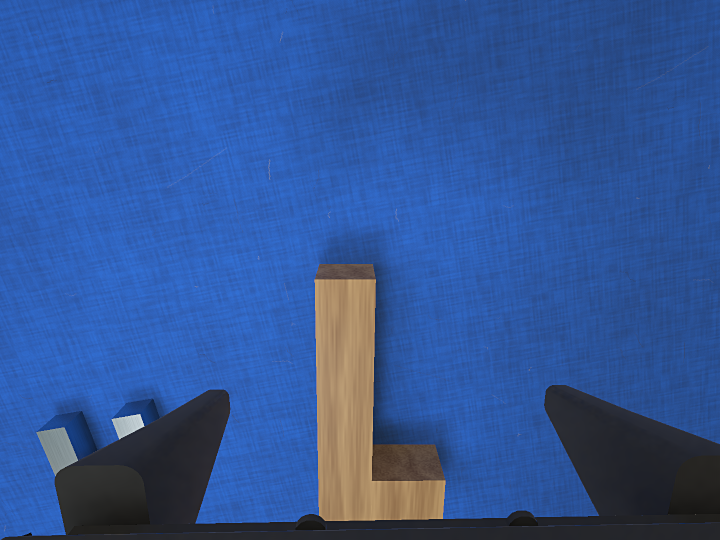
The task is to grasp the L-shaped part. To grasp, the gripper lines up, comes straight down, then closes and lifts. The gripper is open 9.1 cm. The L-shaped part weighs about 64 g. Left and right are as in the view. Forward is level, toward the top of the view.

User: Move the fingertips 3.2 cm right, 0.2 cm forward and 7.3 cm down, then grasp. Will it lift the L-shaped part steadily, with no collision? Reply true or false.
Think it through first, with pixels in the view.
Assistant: Open fingertips: (344, 307) and (543, 305)
Their height above the table: 1.4 cm
Way in: a finger hits the L-shaped part at (344, 321).
Answer: false
